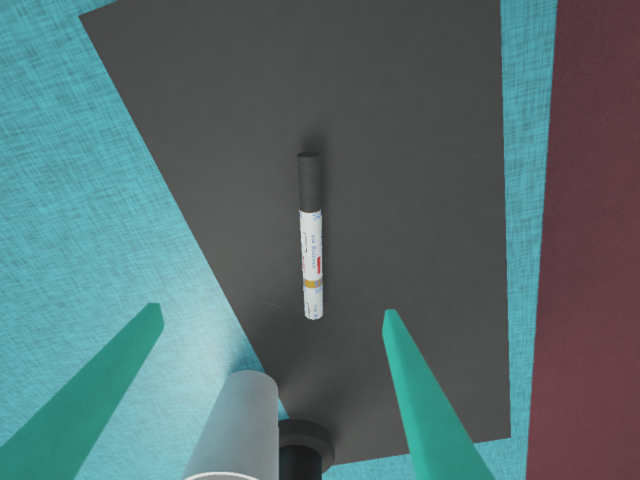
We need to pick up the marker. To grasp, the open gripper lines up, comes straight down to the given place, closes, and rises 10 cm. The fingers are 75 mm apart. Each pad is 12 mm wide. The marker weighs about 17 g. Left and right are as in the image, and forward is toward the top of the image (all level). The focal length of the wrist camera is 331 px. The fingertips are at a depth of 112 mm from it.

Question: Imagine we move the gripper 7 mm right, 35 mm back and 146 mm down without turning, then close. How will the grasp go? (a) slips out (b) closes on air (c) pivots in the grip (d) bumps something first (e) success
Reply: e

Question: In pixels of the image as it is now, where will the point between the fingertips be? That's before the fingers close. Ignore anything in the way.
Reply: (309, 224)

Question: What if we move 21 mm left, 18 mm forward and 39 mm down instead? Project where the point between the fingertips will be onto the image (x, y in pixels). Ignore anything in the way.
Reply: (232, 221)

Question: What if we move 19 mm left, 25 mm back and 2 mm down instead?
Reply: (228, 365)

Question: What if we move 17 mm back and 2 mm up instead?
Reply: (276, 358)

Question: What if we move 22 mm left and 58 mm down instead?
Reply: (243, 237)
